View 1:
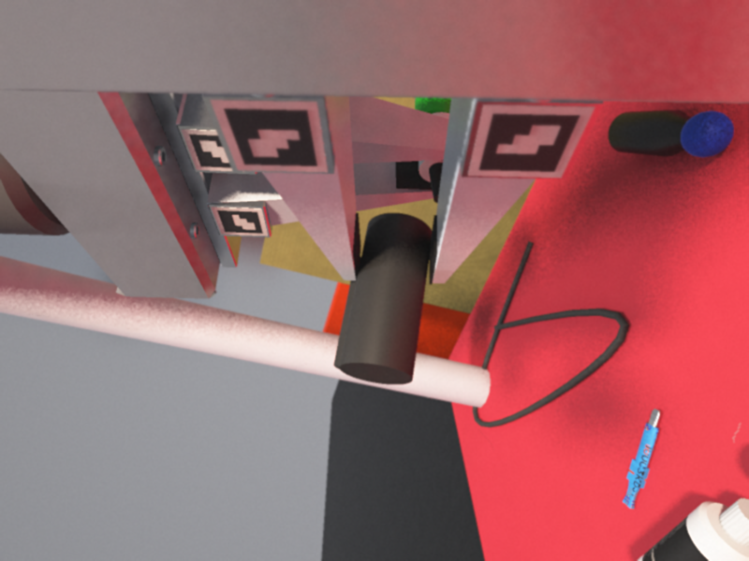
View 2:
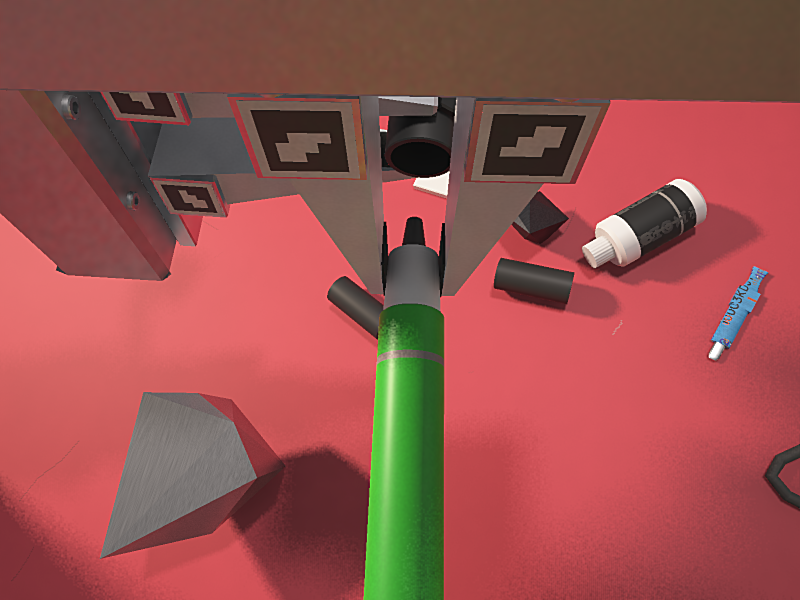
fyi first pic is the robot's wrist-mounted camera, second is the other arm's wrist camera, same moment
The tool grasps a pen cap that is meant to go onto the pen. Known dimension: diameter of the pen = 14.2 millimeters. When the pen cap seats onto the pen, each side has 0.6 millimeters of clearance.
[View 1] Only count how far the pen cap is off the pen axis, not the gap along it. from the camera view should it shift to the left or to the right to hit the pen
to the right

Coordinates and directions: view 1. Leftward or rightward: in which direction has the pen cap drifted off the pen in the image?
Leftward

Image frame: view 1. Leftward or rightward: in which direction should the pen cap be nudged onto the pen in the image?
Rightward

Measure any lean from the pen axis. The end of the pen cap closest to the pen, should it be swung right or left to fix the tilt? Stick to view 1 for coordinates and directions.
It should be swung left.

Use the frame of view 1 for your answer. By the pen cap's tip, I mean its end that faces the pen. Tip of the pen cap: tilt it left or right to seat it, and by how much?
Left by 6.9°

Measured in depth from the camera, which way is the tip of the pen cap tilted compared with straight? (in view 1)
Toward the camera
